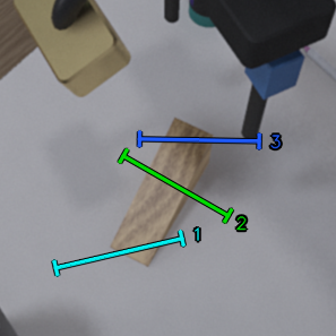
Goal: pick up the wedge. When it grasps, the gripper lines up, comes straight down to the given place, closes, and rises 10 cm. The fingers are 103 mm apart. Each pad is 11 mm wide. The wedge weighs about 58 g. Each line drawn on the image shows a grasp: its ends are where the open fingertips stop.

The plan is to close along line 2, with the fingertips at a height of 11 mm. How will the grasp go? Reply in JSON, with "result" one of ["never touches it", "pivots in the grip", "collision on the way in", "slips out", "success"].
{"result": "success"}
